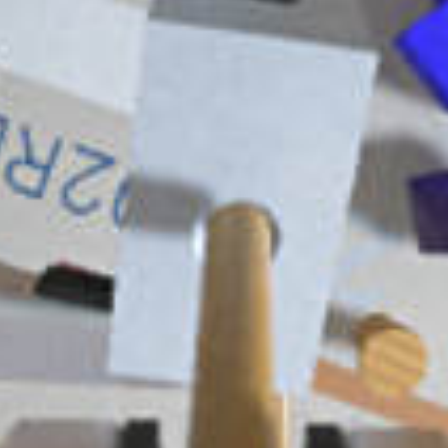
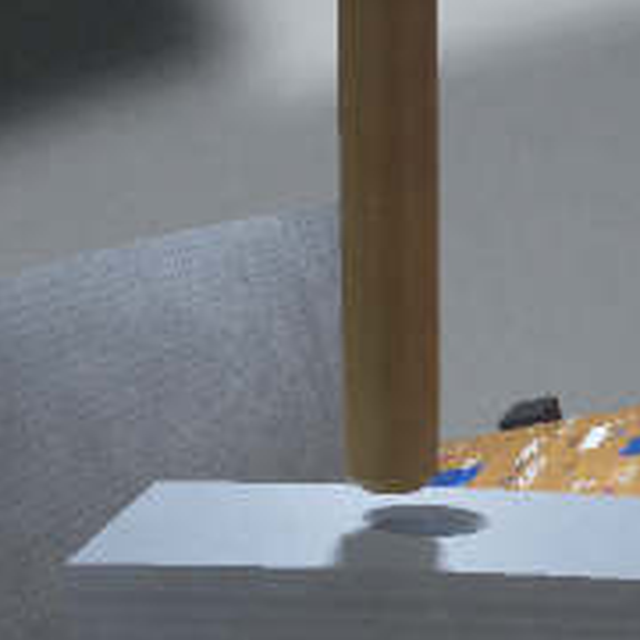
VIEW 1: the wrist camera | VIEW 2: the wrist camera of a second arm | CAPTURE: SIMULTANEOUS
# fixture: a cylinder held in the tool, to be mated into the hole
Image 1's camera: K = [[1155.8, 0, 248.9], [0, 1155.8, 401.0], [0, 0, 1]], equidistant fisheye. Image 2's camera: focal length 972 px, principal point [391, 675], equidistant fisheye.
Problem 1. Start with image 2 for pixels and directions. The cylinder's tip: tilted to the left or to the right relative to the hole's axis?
Right

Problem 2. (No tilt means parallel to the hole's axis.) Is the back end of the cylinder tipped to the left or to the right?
left

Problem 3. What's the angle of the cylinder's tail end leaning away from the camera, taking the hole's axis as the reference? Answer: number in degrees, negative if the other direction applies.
0

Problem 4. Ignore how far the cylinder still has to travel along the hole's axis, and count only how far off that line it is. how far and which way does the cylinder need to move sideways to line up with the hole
2 mm right

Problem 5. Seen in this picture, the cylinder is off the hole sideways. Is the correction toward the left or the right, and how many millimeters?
Toward the right, 2 mm
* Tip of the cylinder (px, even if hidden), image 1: [237, 226]
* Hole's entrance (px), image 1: [237, 238]
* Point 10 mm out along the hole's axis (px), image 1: [235, 283]
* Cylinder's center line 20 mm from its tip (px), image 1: [234, 319]
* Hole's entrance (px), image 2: [425, 519]
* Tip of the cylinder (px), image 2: [392, 488]
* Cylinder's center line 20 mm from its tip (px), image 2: [389, 186]
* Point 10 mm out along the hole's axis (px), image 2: [431, 372]
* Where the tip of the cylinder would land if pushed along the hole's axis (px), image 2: [391, 519]
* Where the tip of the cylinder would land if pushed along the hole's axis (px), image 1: [237, 217]
